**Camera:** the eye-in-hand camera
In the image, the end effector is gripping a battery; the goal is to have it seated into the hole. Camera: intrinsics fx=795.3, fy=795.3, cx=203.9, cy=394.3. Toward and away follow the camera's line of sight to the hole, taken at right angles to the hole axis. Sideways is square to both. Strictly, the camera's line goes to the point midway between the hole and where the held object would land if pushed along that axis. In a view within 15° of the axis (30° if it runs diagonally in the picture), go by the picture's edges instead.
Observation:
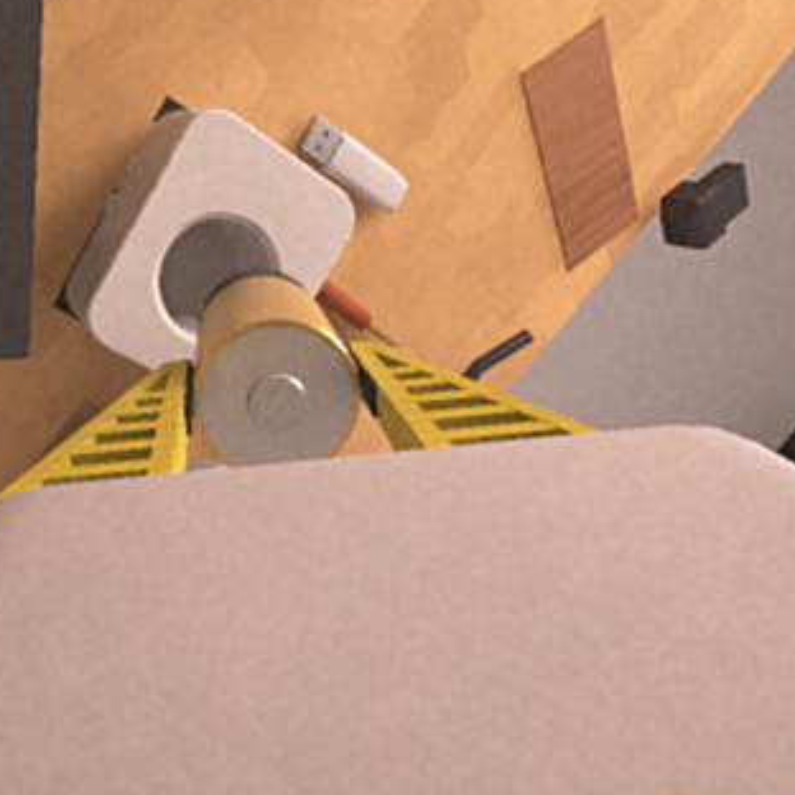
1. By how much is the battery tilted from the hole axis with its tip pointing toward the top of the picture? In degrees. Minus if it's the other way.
+9
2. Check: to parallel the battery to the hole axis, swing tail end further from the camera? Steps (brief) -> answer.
Tip at (259, 330)
50 mm back along its center line: (272, 385)
If it were straight, that would be at (348, 383)
The difference has a component of 58.5 px nearer to the camera
At about 4.12 px/mm, that's 58.5 / 4.12 = 14.2 mm
Its tail end leans asin(14.2 / 50) = 16° that way, so its tip points further from the camera
Final answer: Yes
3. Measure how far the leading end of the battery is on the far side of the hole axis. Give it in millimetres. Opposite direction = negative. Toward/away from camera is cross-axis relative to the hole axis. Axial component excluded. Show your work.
Tip at (259, 330), hole at (218, 280)
Gap along the axis ≈ 21.7 mm
Pushed straight in, it lands at (230, 313)
Its miss has a component of 26.2 px further from the camera
Scale that way ≈ 3.19 px/mm
Offset = 26.2 / 3.19 = 8.2 mm
Final answer: +8.2
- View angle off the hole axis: 22°
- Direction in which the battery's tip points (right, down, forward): [0.01, -0.31, 0.95]
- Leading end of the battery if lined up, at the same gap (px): (246, 295)
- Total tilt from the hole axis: 19°
